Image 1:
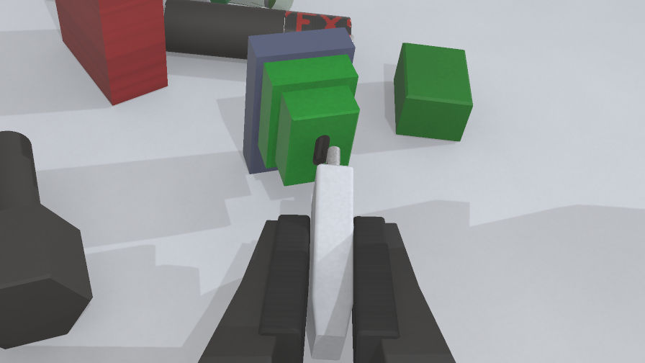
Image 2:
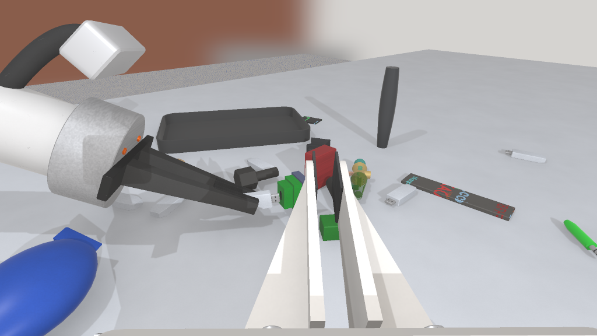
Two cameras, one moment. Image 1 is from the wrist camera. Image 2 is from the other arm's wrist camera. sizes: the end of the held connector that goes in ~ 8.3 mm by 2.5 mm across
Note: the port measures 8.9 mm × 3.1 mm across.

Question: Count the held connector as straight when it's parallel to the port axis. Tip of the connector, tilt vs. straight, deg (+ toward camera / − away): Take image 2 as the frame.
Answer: 17.8°
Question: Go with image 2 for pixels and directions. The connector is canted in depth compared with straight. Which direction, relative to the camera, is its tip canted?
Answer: Toward the camera
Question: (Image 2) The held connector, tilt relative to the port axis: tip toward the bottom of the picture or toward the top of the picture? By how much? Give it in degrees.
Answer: Down, 6.1 degrees
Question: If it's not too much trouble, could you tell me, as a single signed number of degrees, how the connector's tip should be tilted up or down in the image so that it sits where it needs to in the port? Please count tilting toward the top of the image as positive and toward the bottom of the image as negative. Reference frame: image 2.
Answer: +6.1°
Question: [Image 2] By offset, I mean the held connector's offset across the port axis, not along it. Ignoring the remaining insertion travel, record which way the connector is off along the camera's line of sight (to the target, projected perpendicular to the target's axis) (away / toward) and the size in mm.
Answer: Toward, 1 mm
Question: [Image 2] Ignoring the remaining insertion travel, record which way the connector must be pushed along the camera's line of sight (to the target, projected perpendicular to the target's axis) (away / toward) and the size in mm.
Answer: Away, 1 mm
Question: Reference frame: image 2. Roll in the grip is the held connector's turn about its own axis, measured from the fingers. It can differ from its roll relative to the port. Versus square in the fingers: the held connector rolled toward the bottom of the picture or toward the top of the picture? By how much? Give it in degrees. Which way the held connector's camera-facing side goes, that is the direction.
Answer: Down, 5.4 degrees
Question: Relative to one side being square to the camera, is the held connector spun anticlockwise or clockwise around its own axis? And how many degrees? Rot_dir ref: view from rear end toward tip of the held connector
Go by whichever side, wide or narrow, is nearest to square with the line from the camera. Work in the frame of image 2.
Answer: Unclear from this view: somewhere between 62.0 degrees clockwise and 15.0 degrees clockwise. A closer look or another angle would help.
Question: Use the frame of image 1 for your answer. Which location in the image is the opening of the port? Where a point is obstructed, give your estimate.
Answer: [321, 150]
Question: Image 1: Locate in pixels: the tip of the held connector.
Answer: [332, 158]
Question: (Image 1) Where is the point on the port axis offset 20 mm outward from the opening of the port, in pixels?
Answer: [352, 224]
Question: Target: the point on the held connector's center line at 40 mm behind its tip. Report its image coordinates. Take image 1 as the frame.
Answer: [328, 336]
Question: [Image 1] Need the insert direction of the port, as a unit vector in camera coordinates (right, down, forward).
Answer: [-0.29, -0.73, 0.61]
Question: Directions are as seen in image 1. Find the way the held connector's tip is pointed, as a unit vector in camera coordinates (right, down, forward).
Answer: [0.03, -0.79, 0.61]
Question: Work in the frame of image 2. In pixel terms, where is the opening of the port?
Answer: [280, 195]
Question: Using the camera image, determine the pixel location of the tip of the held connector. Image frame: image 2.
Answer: [279, 197]
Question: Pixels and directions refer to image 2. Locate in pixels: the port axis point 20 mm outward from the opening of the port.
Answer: [258, 201]
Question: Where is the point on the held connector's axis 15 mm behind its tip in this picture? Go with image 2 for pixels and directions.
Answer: [261, 200]
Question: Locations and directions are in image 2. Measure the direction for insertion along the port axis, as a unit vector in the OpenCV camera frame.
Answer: [0.89, -0.19, 0.42]
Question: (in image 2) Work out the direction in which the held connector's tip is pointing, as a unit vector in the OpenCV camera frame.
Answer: [0.98, -0.13, 0.11]
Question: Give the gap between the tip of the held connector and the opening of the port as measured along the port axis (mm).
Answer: 2 mm
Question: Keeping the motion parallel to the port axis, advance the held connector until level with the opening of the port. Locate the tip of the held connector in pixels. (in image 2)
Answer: [281, 197]
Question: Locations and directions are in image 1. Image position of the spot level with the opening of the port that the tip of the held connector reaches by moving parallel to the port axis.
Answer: [329, 151]
